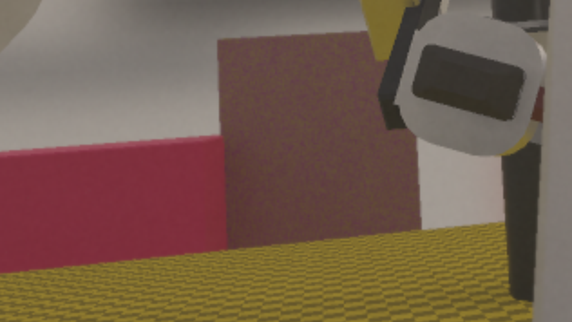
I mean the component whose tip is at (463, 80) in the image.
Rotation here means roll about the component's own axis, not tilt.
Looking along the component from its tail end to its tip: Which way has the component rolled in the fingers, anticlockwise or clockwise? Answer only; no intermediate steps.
Anticlockwise
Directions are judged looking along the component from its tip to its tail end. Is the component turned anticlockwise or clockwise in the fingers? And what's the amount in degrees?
Clockwise, 19°
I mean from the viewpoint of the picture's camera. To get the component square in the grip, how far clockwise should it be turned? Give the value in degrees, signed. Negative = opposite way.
-19
